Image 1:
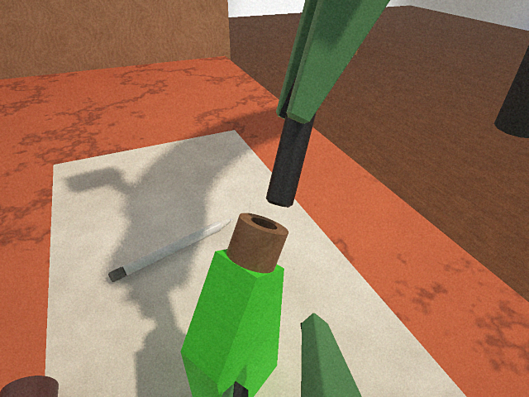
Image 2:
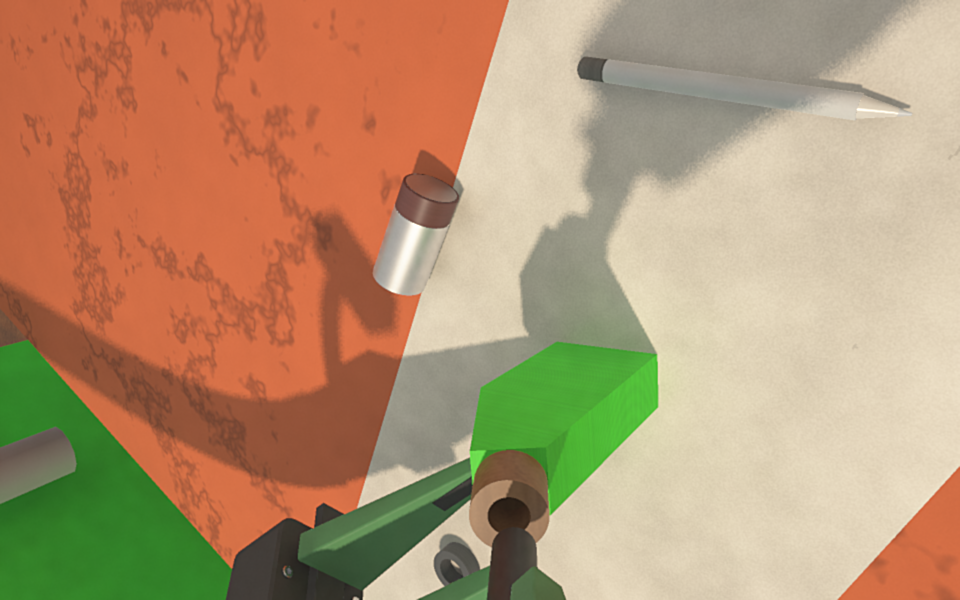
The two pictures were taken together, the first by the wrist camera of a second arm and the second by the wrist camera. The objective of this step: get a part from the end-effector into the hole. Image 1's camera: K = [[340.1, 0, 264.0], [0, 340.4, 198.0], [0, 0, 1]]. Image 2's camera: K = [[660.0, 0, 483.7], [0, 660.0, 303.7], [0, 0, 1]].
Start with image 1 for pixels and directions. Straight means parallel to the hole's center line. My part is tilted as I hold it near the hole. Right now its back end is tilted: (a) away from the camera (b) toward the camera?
a

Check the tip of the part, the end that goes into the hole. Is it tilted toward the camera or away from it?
Toward the camera

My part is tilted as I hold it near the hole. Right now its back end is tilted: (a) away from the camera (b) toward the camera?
a

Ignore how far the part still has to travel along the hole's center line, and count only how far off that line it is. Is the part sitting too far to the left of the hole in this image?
No

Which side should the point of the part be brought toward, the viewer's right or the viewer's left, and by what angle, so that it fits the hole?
The viewer's left, 6°

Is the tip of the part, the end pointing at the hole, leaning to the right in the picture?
Yes

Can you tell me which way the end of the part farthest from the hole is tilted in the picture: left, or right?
Left
